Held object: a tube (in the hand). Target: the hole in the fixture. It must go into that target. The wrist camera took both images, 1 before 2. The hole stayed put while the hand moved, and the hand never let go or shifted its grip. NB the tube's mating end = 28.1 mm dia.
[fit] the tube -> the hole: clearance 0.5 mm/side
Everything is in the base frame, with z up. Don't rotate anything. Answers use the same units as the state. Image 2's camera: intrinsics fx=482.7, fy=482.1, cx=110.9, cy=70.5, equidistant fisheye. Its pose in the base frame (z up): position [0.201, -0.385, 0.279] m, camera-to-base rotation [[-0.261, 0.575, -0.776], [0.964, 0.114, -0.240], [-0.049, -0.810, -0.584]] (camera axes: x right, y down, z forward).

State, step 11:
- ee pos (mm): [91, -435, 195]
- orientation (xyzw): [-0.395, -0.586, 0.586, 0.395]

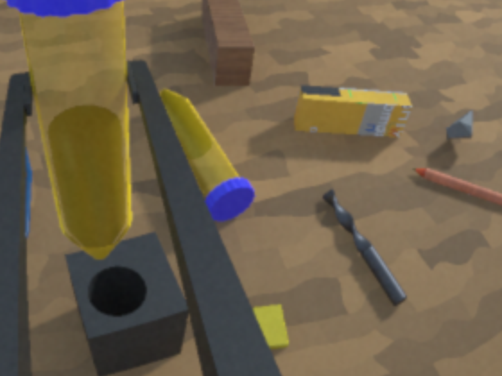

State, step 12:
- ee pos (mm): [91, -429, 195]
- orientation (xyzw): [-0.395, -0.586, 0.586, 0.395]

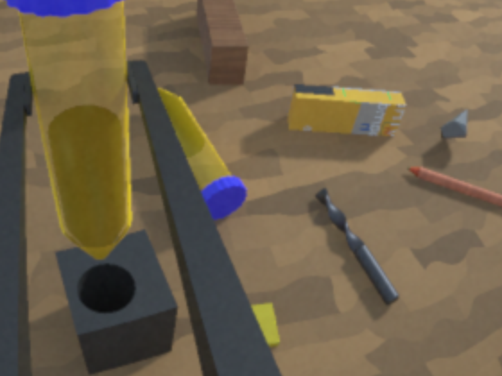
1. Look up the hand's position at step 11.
[91, -435, 195]
